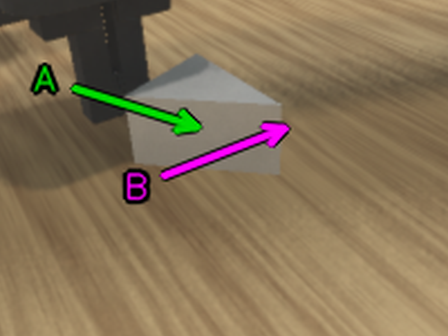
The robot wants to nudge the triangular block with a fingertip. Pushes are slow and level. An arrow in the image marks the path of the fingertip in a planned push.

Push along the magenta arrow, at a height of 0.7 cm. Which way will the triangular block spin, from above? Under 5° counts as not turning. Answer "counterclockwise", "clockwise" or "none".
counterclockwise
